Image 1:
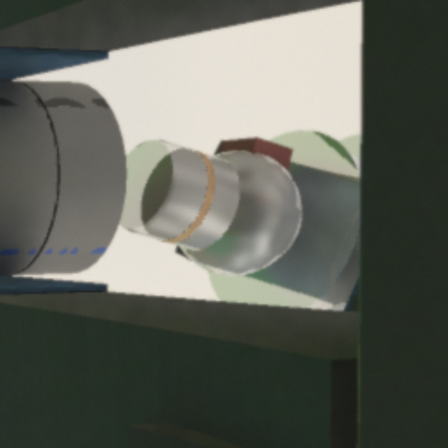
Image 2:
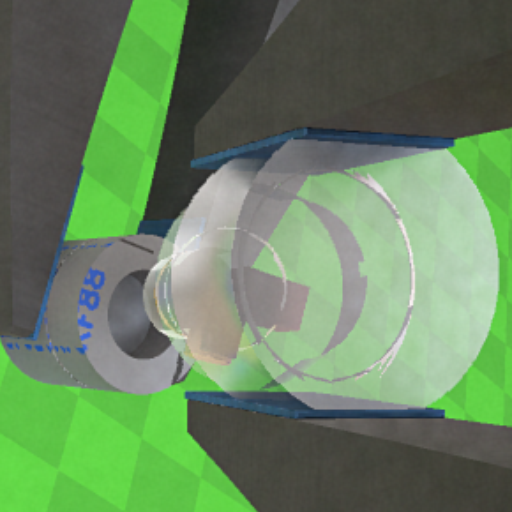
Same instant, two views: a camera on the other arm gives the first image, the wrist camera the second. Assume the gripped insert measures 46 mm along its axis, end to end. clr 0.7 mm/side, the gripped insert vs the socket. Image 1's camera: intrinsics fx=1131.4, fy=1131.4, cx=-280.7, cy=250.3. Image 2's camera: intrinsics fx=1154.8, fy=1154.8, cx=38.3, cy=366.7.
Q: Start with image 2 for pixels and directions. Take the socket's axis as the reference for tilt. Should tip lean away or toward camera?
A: toward

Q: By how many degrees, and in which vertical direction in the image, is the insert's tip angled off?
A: 3° down

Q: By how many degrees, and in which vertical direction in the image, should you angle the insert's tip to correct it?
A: 3° up

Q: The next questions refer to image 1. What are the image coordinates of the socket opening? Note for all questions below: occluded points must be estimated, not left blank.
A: (68, 178)

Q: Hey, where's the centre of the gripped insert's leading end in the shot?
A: (140, 184)

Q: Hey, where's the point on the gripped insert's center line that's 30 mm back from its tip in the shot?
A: (333, 243)

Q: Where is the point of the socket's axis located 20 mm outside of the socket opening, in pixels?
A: (208, 178)

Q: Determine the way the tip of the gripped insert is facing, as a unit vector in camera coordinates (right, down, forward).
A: [-0.93, -0.23, -0.28]

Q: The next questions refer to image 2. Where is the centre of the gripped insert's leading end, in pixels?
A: (180, 296)

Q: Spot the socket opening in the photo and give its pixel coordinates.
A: (144, 314)

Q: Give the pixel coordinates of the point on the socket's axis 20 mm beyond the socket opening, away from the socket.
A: (236, 316)

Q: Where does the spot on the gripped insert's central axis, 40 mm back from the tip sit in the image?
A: (335, 274)

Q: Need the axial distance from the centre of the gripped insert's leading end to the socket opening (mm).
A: 8.4 mm

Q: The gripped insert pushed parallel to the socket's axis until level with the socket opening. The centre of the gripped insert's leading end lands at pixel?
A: (144, 296)

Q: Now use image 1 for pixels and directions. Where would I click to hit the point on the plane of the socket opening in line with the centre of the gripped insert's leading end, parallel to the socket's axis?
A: (79, 184)

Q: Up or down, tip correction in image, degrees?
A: Down 14°

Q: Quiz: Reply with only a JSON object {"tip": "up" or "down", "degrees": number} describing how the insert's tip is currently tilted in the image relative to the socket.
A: {"tip": "up", "degrees": 14}
